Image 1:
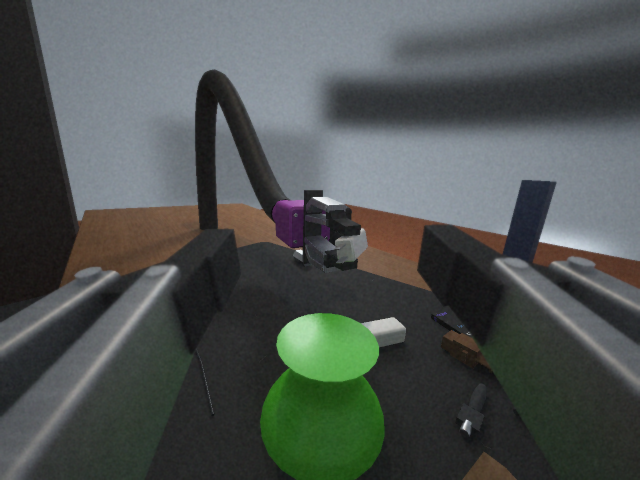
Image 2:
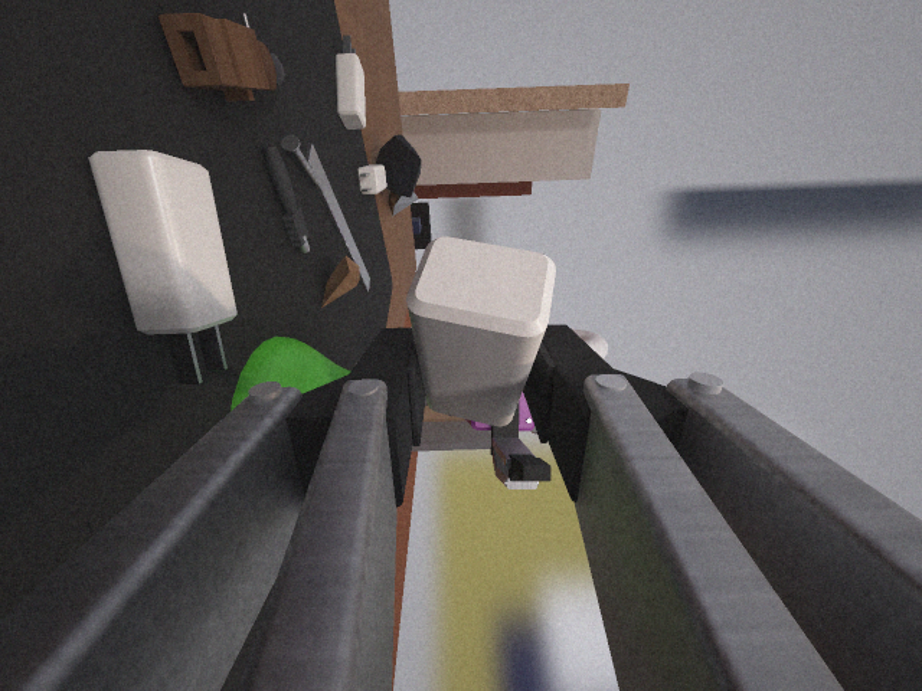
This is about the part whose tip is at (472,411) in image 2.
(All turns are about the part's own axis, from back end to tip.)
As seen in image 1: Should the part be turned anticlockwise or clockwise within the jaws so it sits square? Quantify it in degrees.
clockwise, 15.0 degrees

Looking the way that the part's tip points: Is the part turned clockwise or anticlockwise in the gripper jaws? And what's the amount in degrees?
clockwise, 15.0 degrees

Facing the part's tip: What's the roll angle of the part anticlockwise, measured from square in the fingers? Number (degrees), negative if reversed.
15.0

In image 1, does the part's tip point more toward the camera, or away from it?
toward
